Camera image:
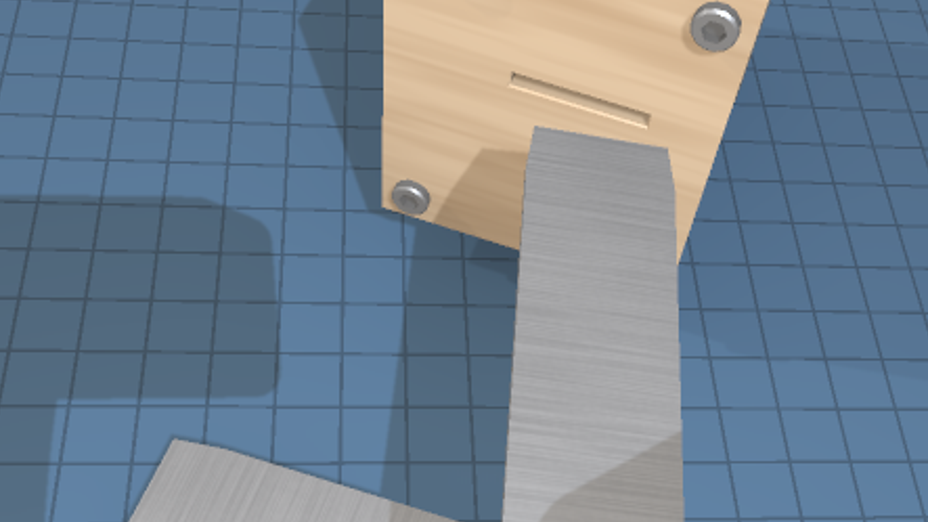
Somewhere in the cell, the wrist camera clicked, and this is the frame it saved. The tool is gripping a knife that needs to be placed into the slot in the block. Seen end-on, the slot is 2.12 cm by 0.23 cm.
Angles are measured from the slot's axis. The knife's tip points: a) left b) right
a

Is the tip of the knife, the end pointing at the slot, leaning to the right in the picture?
No

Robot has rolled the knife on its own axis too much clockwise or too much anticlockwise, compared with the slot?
clockwise

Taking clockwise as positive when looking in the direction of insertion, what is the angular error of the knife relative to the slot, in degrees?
3°

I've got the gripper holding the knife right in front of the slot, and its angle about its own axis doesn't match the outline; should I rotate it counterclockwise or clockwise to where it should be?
Rotate it 3° counterclockwise.

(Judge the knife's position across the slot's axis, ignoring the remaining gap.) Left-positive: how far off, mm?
-5 mm

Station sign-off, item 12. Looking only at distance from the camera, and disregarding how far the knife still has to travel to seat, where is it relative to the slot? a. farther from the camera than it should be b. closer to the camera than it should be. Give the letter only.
b
